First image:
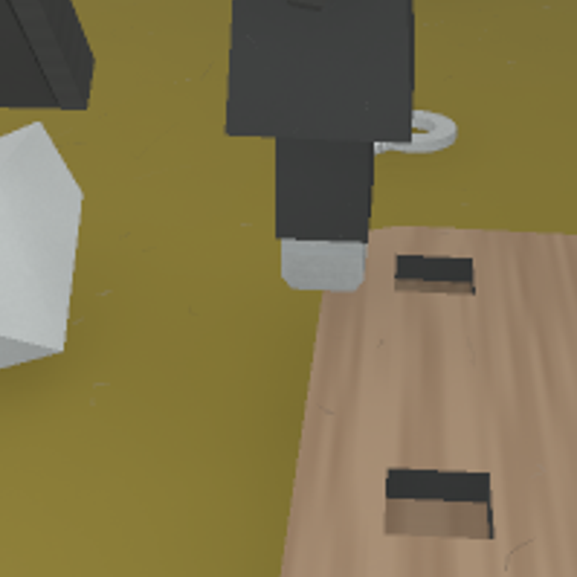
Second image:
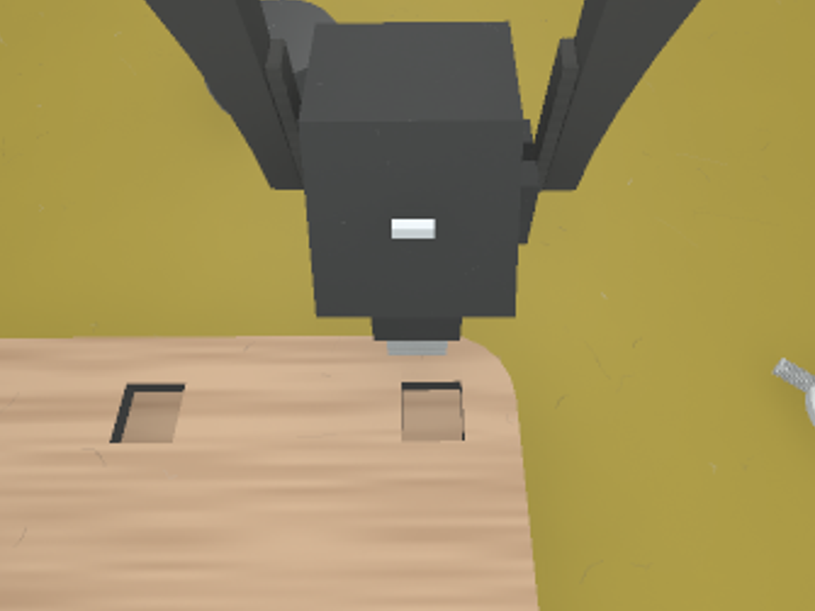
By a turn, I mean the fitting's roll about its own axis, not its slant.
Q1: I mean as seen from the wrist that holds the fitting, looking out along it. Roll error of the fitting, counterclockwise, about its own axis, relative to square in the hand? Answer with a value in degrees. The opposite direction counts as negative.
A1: 0.7

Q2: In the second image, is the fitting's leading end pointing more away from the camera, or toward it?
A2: away
